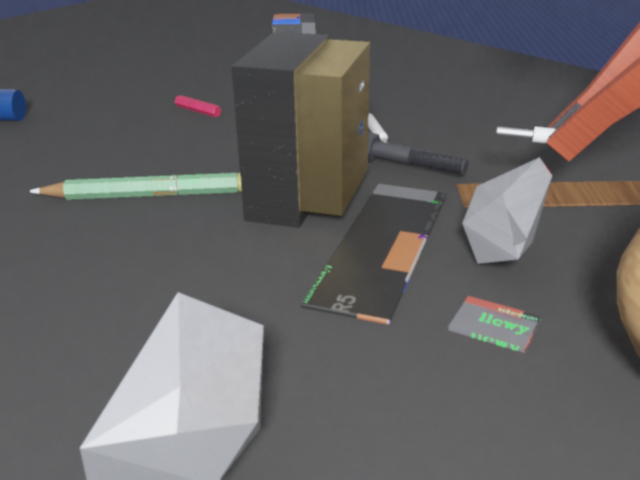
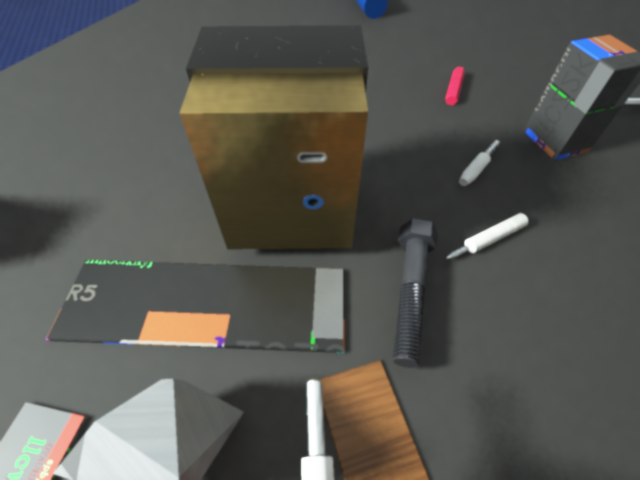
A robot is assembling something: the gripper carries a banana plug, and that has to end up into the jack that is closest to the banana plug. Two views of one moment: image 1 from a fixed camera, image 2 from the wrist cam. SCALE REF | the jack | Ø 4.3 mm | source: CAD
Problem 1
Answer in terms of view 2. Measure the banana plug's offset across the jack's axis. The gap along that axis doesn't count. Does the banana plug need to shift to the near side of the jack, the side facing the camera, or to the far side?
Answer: far
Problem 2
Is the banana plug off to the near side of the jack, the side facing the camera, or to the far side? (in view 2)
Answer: near
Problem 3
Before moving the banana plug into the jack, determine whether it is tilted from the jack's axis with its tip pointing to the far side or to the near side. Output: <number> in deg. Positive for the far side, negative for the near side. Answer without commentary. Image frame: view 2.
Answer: -2
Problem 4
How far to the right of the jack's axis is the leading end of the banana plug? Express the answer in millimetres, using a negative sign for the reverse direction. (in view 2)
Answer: 0.0
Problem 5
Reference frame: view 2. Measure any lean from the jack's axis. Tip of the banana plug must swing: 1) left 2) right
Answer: 2
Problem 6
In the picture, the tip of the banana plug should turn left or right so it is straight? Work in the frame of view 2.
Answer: right
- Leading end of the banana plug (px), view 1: (496, 130)
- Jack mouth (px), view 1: (361, 127)
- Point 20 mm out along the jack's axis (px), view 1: (398, 131)
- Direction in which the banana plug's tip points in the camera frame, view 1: [-0.97, -0.13, 0.21]
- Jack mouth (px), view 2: (313, 202)
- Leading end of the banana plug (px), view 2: (314, 380)
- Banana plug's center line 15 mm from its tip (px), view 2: (316, 444)
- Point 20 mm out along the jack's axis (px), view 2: (313, 243)
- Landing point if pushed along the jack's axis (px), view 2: (313, 193)
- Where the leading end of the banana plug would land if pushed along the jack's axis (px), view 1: (361, 118)
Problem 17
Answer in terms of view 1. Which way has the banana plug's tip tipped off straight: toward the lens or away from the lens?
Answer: Toward the lens, by 2°.
